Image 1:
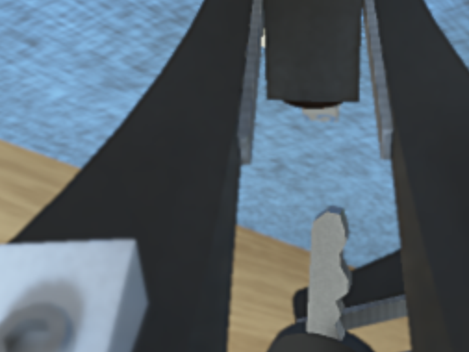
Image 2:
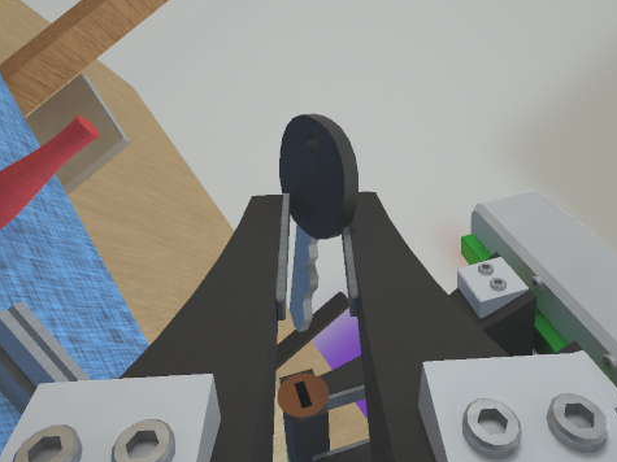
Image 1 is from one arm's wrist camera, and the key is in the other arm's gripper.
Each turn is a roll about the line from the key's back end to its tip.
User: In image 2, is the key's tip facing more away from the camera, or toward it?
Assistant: away
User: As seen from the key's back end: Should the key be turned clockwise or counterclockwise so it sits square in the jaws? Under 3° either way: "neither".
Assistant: clockwise
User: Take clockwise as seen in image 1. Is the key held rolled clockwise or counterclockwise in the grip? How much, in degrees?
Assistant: 31° clockwise
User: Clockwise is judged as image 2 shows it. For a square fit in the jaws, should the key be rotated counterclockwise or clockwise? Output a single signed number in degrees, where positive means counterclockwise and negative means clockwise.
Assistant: -31
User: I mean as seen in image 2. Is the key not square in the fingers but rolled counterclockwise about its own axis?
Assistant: yes
